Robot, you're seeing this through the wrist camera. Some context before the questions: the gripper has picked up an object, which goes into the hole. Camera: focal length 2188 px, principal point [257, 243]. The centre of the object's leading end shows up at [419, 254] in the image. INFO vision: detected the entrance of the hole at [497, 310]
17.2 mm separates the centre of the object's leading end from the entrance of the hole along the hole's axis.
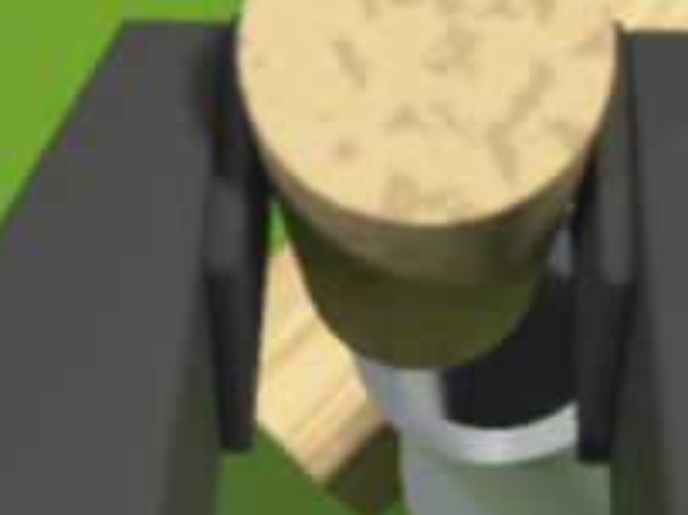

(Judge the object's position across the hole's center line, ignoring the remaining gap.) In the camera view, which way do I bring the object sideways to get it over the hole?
To the right
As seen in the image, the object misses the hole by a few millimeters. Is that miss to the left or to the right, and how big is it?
To the left, 2.5 mm
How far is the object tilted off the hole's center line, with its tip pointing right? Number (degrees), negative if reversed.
-12
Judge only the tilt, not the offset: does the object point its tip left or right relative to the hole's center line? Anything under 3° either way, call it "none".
left
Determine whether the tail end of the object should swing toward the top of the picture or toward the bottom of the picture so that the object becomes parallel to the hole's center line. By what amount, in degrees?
1° up
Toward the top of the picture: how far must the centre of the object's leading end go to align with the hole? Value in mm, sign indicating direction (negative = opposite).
0.6
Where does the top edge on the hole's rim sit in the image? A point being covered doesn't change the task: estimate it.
[493, 194]
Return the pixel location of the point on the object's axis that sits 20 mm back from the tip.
[422, 163]
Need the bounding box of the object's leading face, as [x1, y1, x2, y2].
[300, 141, 539, 371]
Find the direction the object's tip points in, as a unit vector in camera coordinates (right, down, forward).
[0.06, 0.28, 0.96]
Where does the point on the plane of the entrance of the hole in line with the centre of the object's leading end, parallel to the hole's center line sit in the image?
[465, 319]
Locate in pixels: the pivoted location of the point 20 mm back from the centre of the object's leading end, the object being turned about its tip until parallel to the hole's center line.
[352, 160]
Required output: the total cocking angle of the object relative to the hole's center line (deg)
12
